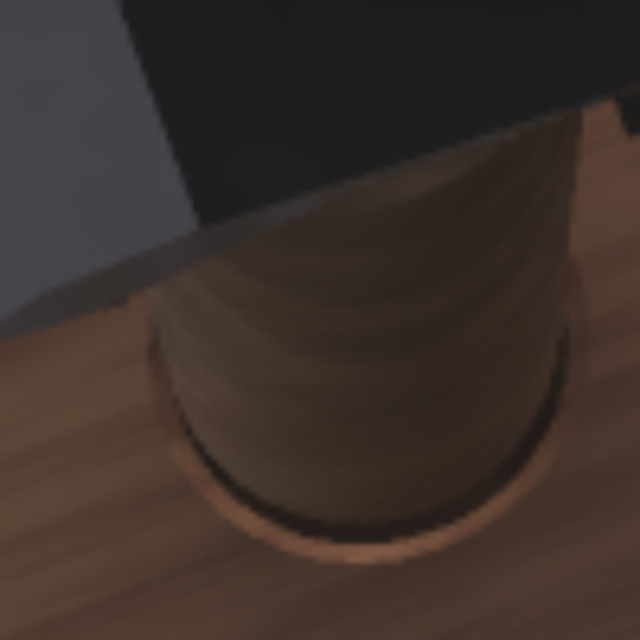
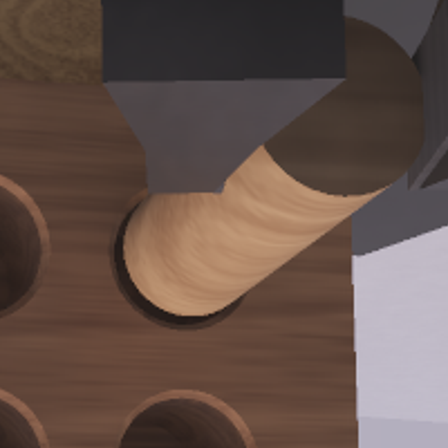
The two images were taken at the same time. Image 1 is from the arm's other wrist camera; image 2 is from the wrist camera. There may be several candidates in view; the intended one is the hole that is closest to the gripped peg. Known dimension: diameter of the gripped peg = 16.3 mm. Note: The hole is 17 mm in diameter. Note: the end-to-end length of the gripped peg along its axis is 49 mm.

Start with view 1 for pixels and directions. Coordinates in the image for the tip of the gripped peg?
x=361, y=333
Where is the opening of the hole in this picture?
x=366, y=346
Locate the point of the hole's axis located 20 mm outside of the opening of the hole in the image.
x=330, y=233
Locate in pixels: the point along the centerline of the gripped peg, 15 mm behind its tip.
x=352, y=242
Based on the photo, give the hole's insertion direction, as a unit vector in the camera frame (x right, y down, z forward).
[0.25, 0.06, 0.97]
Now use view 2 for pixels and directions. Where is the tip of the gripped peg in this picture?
x=189, y=250
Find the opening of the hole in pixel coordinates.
x=182, y=255
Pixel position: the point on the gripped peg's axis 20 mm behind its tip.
x=239, y=202
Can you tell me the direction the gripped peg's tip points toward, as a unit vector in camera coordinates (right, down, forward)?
[-0.18, 0.12, 0.98]
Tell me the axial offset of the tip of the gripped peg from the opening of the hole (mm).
2.6 mm
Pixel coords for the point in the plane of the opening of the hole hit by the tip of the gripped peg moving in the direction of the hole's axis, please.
x=182, y=255
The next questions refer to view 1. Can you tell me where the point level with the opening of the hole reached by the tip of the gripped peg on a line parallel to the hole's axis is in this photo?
x=365, y=346
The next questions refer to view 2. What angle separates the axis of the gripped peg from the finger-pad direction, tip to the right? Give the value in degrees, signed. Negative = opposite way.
-11
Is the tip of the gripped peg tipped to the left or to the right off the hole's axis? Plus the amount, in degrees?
right, 3 degrees
